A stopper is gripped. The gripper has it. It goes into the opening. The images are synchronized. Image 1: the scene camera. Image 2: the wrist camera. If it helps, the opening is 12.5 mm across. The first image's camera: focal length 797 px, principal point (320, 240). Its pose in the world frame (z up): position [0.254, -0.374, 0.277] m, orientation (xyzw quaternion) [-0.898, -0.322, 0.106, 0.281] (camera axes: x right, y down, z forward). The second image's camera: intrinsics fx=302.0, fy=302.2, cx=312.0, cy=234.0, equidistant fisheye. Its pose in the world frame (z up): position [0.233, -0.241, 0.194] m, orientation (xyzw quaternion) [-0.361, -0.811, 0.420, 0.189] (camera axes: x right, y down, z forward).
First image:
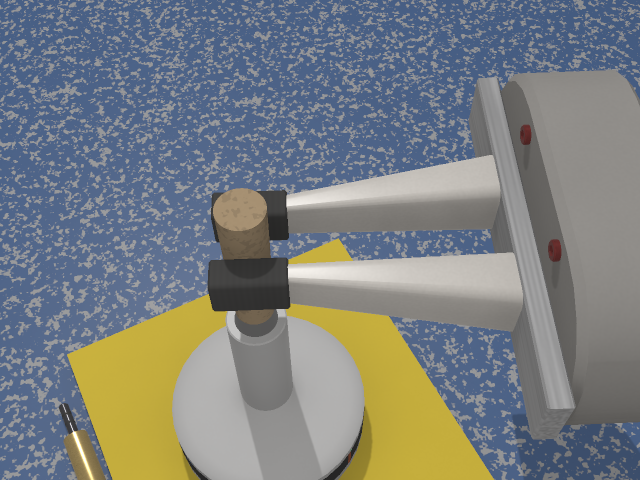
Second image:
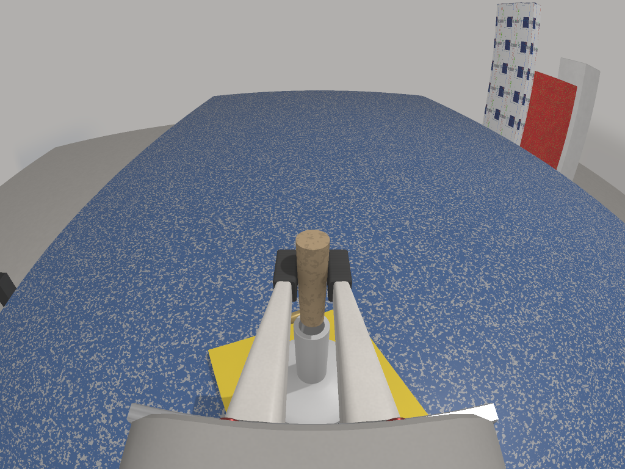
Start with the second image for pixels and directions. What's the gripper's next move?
It's lined up and straight, so guide it straight in.
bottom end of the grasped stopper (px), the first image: (254, 307)
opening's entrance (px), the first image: (256, 317)
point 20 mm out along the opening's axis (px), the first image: (250, 280)
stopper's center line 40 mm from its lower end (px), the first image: (241, 222)
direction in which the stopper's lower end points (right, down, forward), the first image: [0.01, 0.58, 0.82]
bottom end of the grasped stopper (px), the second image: (312, 317)
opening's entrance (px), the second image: (311, 324)
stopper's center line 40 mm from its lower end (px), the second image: (312, 250)
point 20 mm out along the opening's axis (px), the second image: (311, 296)
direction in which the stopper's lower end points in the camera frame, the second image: [-0.01, 0.82, 0.58]
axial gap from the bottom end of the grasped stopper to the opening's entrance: 5.5 mm
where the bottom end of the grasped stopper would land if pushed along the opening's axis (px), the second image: (312, 325)
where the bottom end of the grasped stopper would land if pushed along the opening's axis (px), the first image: (256, 317)
